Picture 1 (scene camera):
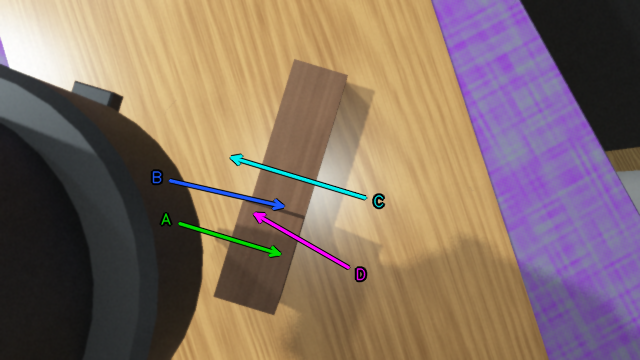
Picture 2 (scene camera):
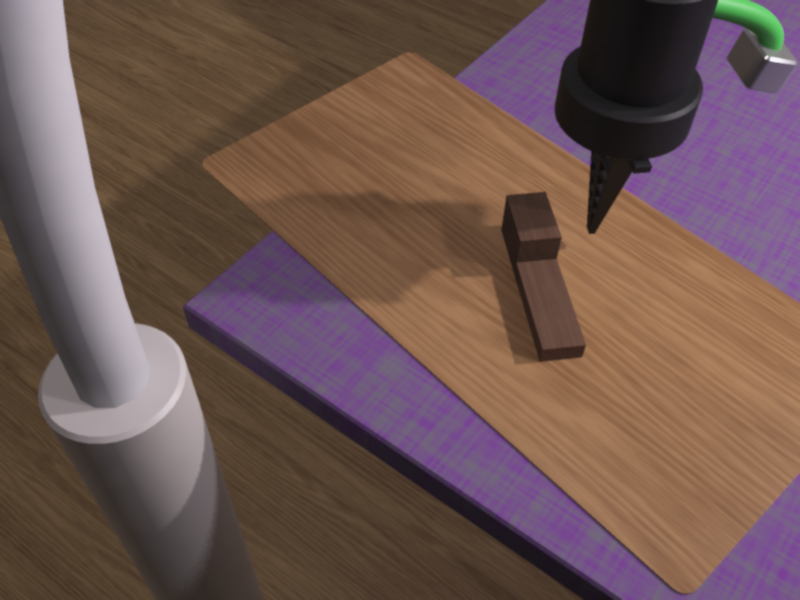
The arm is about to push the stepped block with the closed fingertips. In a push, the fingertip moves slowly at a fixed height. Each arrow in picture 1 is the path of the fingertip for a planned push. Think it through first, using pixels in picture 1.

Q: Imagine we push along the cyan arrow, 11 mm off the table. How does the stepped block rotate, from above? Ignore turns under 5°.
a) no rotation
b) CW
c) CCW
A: Center of mass: (278, 205)
Path: (364, 197) to (232, 157)
Looking along the push, its line passes 17 mm right of the center of mass.
Pushing on the right turns it counterclockwise.
Answer: c
